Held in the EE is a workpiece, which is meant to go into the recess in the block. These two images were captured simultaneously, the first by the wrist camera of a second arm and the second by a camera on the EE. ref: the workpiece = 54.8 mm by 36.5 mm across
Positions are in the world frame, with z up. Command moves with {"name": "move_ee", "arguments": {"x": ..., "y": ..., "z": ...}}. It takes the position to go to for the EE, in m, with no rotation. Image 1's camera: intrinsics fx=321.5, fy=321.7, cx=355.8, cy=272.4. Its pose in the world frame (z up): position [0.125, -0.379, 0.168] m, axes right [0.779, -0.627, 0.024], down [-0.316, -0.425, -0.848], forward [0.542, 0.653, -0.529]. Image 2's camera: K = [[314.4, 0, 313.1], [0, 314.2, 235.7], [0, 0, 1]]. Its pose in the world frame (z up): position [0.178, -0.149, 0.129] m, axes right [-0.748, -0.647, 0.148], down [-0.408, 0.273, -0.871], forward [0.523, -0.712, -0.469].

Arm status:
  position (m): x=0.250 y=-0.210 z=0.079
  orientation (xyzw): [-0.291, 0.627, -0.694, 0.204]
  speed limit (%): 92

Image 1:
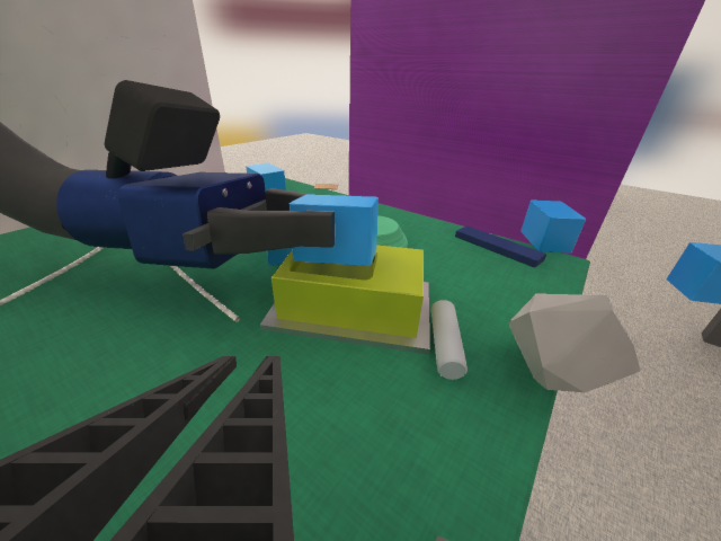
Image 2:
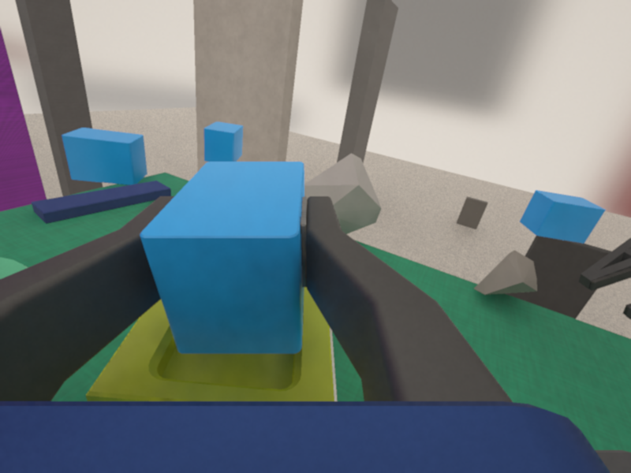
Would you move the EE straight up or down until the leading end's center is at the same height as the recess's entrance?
{"name": "move_ee", "arguments": {"x": 0.250, "y": -0.210, "z": 0.072}}

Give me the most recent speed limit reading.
92%
